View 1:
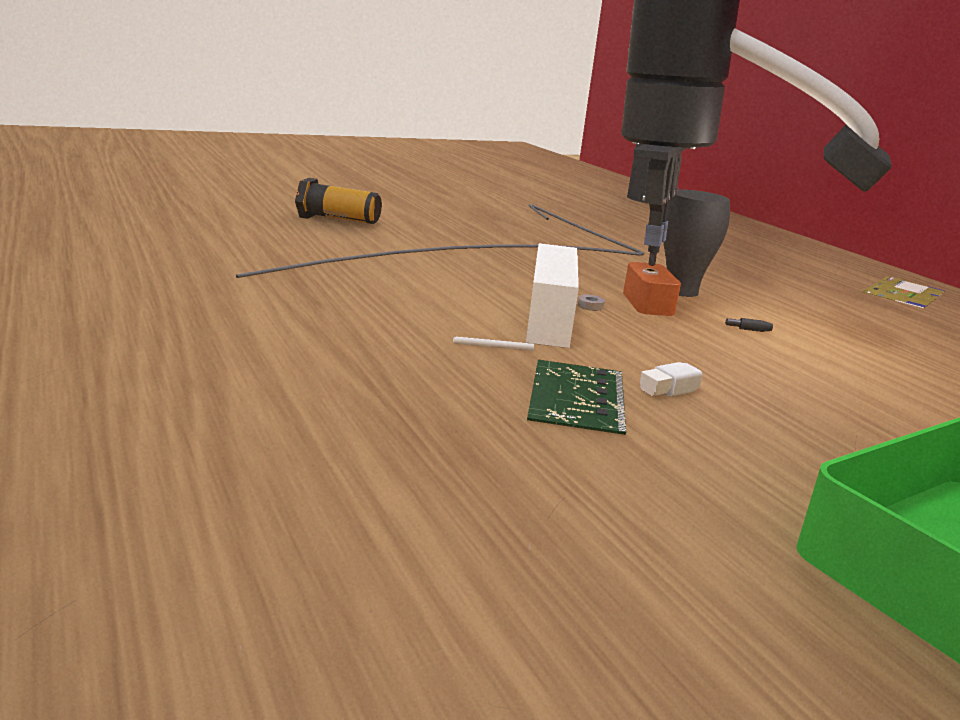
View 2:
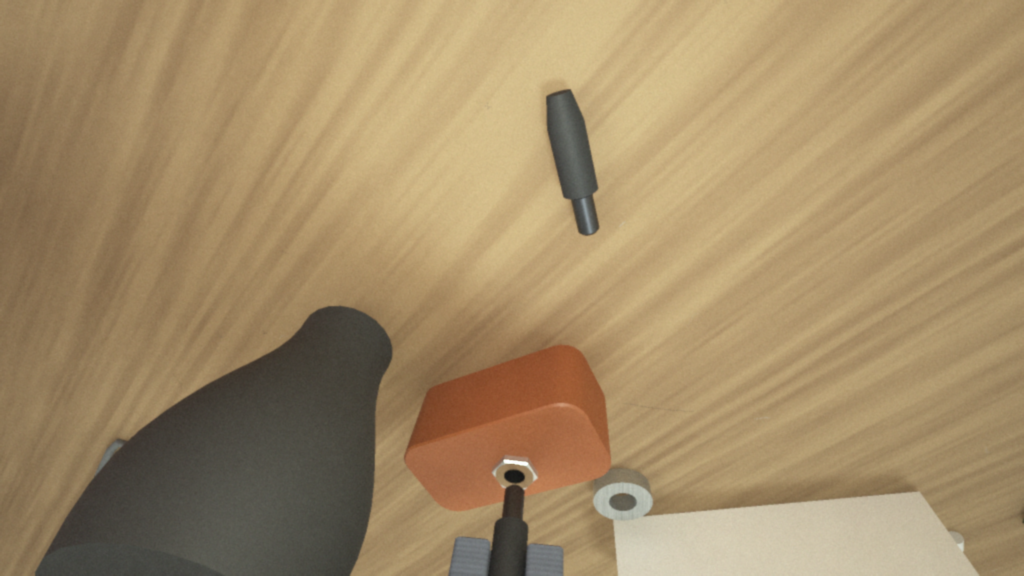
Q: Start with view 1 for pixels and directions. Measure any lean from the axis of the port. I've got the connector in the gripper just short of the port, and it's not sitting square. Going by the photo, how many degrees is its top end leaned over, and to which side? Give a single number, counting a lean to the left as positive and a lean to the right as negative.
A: 3°
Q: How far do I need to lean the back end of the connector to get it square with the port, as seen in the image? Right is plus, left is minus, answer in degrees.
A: 3°
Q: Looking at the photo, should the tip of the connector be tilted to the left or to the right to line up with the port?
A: To the left.
